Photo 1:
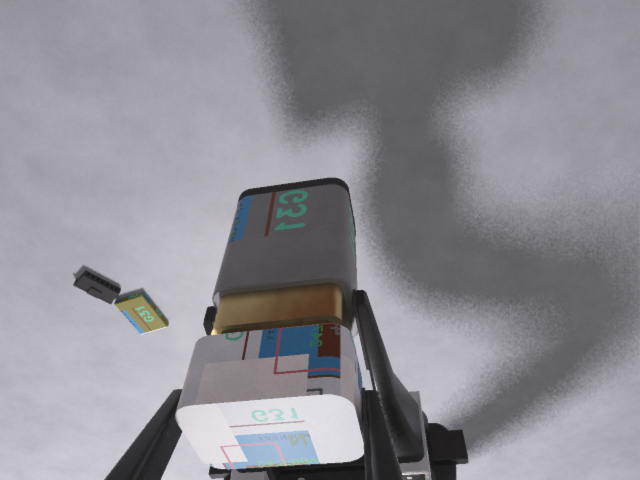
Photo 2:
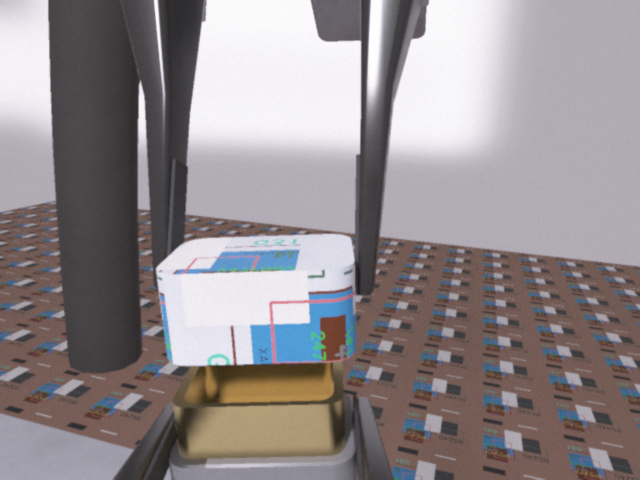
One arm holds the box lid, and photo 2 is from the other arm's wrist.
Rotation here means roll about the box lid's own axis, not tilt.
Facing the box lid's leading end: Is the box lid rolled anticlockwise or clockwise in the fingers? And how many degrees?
8° clockwise
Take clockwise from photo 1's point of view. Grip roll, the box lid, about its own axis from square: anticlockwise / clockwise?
Anticlockwise
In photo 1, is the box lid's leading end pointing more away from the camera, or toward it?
Away
